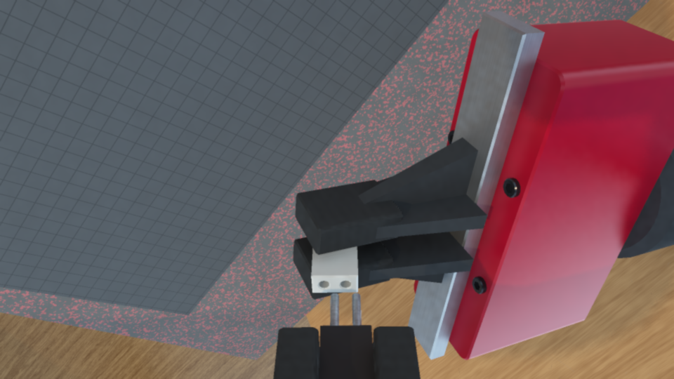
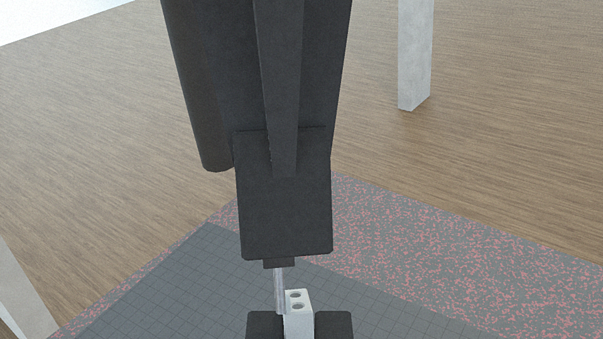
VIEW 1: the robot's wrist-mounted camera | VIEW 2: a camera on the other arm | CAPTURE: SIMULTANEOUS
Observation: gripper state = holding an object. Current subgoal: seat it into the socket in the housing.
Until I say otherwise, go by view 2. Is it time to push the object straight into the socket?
No. Move the object 3 mm right and 3 mm away from the camera. Then push it straight in.
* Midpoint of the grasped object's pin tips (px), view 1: (345, 295)
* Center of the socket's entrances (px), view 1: (334, 285)
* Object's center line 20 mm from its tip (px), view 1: (346, 369)
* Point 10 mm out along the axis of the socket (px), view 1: (334, 319)
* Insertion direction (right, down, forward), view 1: [0.01, -0.61, 0.79]
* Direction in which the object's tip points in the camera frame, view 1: [0.01, -0.61, 0.79]
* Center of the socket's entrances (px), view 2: (296, 299)
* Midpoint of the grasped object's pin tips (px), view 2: (280, 306)
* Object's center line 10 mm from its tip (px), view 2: (277, 261)
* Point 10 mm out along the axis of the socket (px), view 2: (294, 255)
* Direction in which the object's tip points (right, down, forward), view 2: [0.05, 0.98, 0.21]
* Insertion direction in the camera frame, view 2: [0.05, 0.98, 0.21]
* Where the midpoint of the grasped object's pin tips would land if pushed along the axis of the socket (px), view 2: (280, 306)
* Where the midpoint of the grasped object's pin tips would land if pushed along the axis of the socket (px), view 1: (345, 295)
